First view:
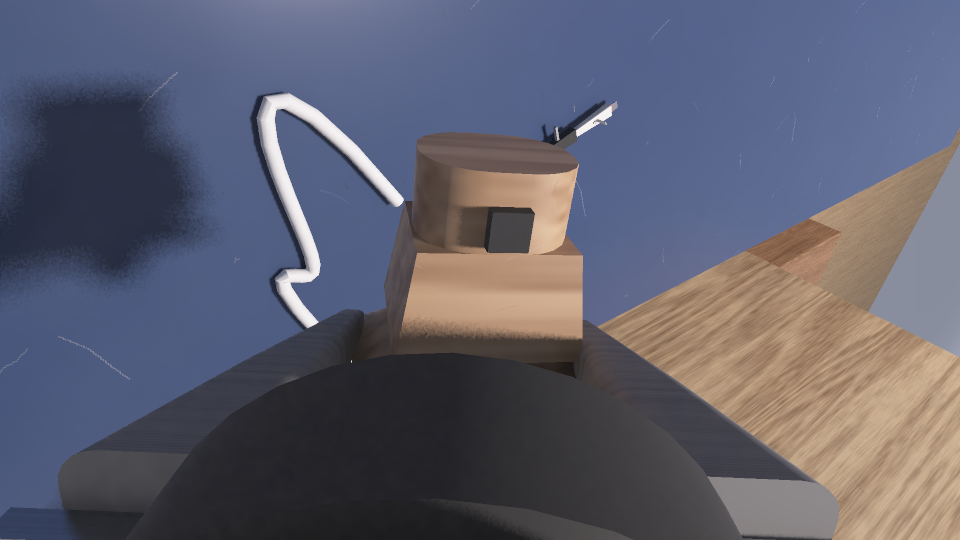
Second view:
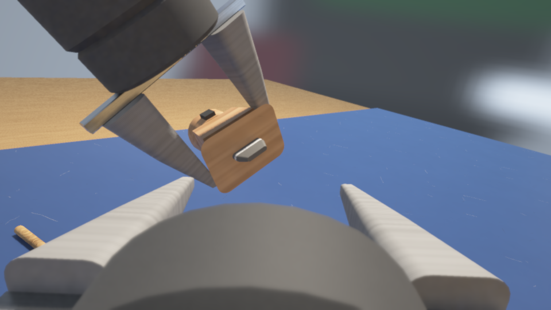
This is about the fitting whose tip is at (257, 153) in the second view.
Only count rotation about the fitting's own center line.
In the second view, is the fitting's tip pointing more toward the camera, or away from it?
Toward
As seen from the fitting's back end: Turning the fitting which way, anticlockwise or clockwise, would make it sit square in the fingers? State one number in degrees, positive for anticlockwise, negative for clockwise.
-12
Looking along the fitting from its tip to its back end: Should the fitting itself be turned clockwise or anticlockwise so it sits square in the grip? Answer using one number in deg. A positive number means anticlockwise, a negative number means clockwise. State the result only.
12
